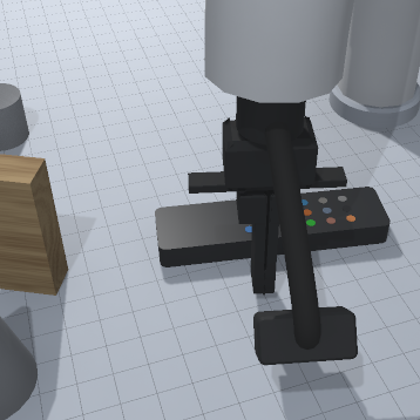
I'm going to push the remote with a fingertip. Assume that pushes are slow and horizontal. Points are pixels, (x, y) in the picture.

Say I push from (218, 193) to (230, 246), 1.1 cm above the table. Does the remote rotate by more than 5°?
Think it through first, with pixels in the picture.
In the picture, it goes mostly down.
The center of mass is at (271, 225).
The push's line passes left of the center of mass.
Pushing down, left of the center of mass, turns it counterclockwise.
Answer: Yes.
